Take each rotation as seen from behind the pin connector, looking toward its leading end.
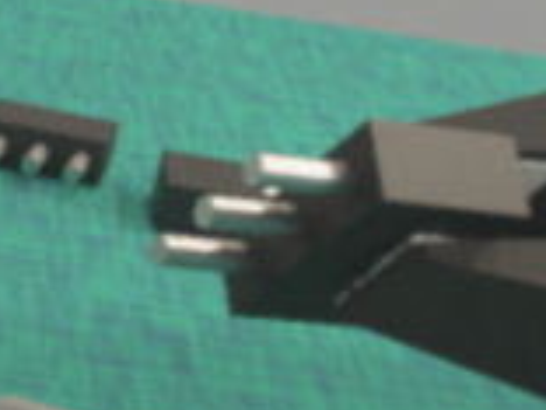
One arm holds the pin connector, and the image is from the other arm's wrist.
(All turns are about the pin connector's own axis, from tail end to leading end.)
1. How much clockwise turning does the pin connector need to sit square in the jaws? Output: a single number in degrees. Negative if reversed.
5.2

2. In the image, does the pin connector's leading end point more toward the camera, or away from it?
Toward
